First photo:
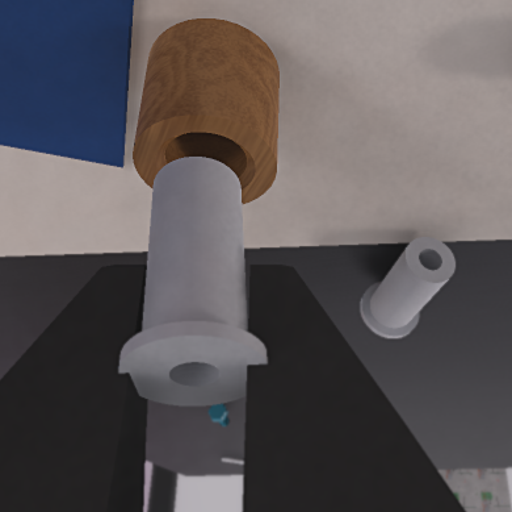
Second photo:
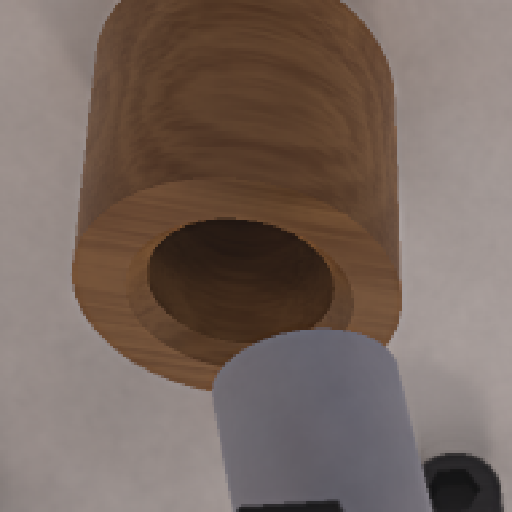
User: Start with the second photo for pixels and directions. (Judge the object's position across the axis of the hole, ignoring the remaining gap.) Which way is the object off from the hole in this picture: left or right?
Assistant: right
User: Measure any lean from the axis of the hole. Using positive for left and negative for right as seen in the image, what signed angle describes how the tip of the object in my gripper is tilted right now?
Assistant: 10°
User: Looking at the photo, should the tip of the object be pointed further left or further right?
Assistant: It should be pointed further right.
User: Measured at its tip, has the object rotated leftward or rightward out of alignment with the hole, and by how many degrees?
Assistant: Leftward, 10°
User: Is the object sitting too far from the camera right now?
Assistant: No
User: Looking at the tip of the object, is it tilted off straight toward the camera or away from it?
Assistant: Toward
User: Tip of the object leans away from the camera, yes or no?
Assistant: No
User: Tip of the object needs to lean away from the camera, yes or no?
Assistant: Yes
